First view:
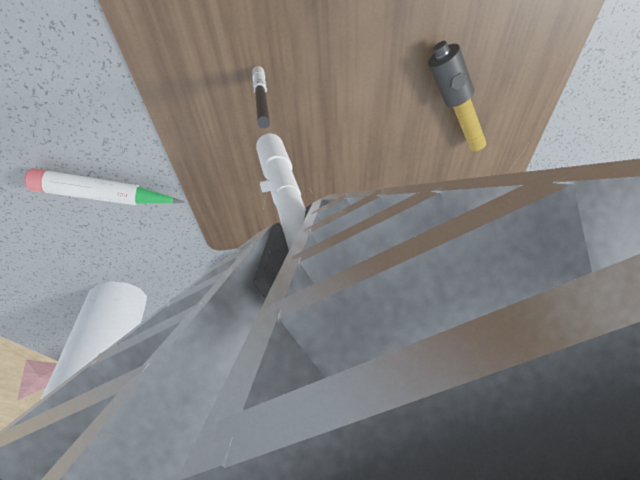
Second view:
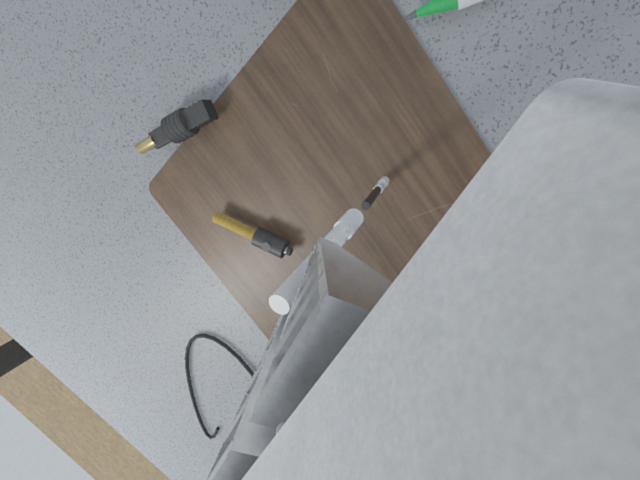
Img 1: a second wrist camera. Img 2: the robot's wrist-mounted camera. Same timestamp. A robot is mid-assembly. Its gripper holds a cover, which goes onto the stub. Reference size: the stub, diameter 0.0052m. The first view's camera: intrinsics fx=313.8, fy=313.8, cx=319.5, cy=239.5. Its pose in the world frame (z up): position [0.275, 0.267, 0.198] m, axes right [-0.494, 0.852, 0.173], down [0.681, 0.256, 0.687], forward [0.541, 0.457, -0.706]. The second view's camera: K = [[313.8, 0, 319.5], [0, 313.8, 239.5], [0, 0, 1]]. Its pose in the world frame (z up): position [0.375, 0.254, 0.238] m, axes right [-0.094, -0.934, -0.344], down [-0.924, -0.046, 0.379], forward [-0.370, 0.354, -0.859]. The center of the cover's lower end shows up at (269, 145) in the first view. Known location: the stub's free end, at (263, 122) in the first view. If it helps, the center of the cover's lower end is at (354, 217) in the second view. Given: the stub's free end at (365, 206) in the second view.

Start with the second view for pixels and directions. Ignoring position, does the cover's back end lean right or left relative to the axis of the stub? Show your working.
Leading end at (354, 217)
50 mm back along its center line: (313, 264)
If it were straight, that would be at (322, 258)
The difference has a component of 8.7 px left
At about 2.46 px/mm, that's 8.7 / 2.46 = 3.5 mm
Its back end leans asin(3.5 / 50) = 4° that way, so its leading end points right
=> Left

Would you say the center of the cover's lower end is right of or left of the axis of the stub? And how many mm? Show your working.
Leading end at (354, 217), stub at (365, 206)
Gap along the axis ≈ 19.7 mm
Pushed straight on, it lands at (363, 206)
Its miss has a component of 2.2 px left
Scale that way ≈ 1.73 px/mm
Offset = 2.2 / 1.73 = 1.3 mm
=> Left, 1.3 mm

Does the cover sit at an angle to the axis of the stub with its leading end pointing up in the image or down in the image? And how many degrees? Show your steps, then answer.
Leading end at (354, 217)
50 mm back along its center line: (313, 264)
If it were straight, that would be at (322, 258)
The difference has a component of 7.7 px down in the image
At about 2.29 px/mm, that's 7.7 / 2.29 = 3.4 mm
Its back end leans asin(3.4 / 50) = 4° that way, so its leading end points up in the image
=> Up, 4°

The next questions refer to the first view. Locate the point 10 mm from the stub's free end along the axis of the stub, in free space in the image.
(264, 133)

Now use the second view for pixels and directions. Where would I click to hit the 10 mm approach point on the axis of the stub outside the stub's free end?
(361, 211)

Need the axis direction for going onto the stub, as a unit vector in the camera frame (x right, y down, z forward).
[0.34, -0.38, 0.86]

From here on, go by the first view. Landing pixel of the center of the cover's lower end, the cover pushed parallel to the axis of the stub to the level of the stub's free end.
(266, 123)

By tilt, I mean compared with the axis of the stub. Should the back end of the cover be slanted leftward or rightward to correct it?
It should be slanted leftward.

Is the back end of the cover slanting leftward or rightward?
It slants rightward.

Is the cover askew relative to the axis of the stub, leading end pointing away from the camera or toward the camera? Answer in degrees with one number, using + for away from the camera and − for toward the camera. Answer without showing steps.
1
